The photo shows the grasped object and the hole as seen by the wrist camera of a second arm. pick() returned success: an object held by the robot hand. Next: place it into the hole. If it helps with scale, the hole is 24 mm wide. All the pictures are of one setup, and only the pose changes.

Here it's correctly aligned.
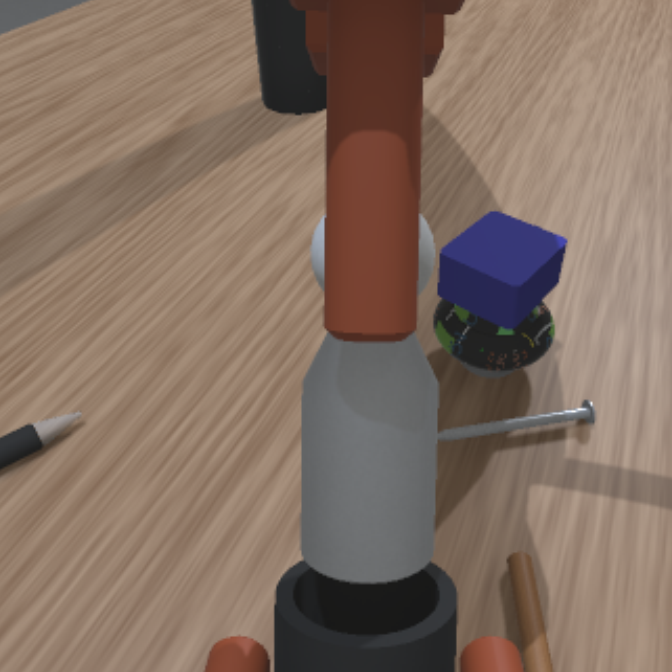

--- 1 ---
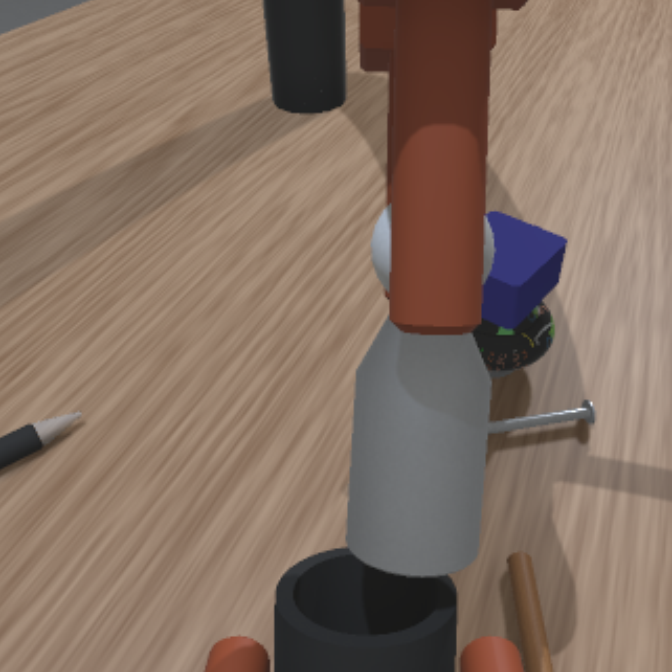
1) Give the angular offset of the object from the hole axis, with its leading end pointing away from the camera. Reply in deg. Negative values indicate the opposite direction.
-1
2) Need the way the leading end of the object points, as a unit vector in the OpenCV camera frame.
[-0.06, 0.99, 0.08]
